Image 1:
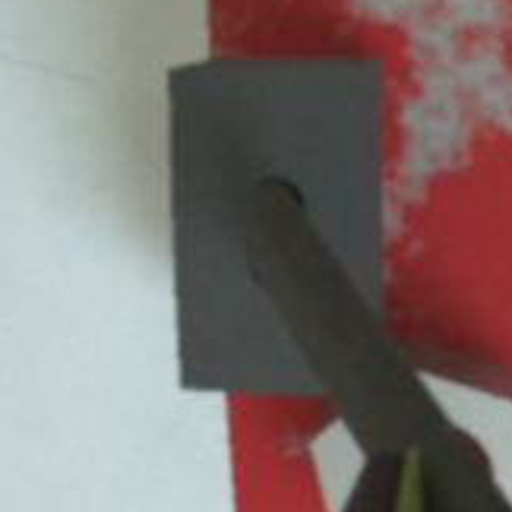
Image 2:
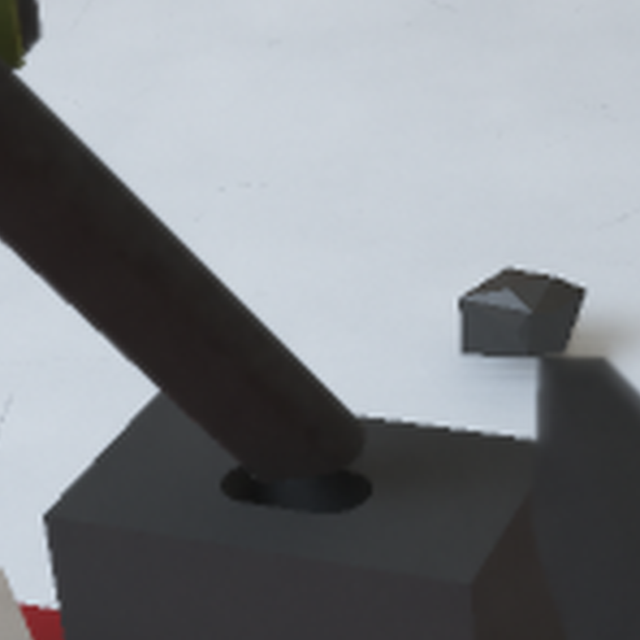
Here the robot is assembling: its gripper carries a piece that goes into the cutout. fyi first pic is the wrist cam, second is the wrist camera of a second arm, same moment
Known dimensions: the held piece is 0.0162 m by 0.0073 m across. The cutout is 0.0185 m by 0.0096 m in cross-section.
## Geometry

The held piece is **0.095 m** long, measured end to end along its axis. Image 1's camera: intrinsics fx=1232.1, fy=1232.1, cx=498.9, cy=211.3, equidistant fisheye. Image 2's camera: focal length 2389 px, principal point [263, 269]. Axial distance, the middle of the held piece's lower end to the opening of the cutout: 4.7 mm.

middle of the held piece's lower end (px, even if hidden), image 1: [268, 227]
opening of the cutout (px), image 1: [276, 235]
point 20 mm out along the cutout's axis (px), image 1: [251, 262]
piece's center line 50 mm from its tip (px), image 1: [393, 421]
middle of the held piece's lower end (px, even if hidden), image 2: [309, 452]
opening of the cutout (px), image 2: [295, 486]
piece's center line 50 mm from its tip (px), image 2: [41, 191]
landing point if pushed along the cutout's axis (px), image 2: [313, 487]
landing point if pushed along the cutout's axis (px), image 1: [274, 222]

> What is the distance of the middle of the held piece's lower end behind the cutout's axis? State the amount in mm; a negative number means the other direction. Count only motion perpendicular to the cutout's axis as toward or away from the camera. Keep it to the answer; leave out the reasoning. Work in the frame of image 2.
-0.7

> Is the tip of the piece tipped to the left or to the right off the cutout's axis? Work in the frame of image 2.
right

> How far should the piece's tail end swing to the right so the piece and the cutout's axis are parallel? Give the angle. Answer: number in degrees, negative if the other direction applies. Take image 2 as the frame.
29.4

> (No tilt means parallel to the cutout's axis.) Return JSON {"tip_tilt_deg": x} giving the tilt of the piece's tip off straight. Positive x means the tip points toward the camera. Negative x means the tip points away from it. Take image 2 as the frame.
{"tip_tilt_deg": -17.4}

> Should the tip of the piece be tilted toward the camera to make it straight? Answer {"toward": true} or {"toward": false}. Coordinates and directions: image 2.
{"toward": true}
